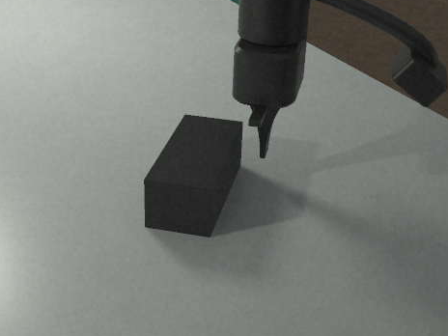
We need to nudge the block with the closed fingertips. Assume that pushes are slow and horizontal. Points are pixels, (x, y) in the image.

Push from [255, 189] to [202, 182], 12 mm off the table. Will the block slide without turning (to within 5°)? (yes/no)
yes
